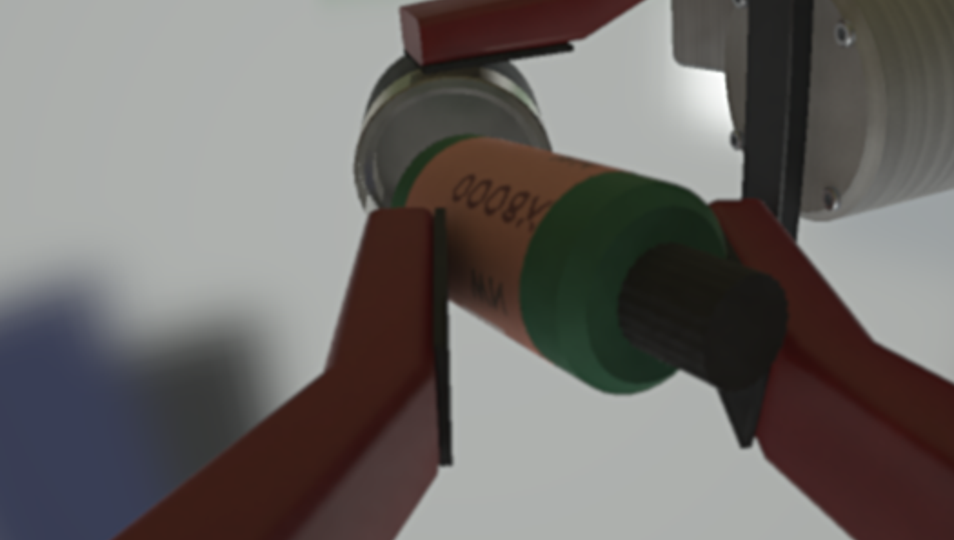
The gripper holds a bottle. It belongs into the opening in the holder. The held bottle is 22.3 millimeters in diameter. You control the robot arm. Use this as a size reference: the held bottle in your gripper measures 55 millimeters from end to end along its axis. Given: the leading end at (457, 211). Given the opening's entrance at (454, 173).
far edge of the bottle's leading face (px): (464, 272)
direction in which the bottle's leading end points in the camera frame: [-0.46, -0.21, 0.86]
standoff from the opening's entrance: 25 mm
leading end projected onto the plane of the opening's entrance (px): (454, 147)
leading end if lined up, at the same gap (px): (456, 241)
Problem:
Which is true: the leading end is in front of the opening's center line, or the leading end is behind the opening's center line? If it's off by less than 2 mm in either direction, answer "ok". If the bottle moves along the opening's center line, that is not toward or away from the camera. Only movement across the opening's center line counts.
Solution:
in front
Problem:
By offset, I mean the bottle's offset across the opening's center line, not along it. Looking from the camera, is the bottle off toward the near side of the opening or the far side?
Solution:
Near side
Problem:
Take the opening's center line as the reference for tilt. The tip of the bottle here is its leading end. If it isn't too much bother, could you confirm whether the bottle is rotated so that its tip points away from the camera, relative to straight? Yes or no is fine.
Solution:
Yes
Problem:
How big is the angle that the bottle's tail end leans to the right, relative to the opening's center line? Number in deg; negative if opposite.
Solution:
27
